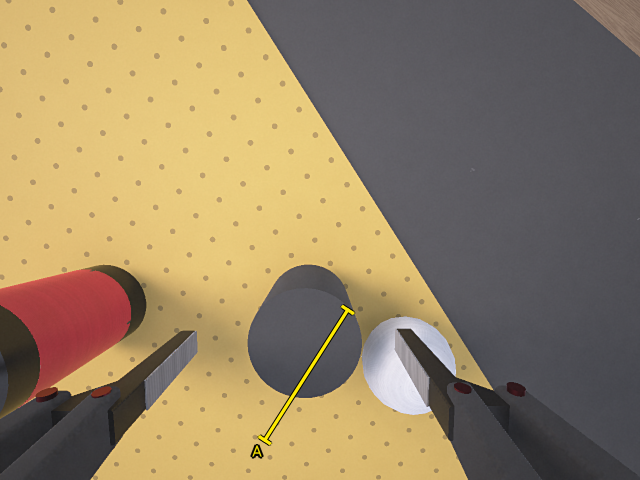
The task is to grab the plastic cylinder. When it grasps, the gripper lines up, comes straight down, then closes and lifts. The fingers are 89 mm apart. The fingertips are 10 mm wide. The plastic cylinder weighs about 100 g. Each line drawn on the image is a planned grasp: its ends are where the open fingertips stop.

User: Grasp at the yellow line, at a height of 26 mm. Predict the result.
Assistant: A finger hits the plastic cylinder on the way in.
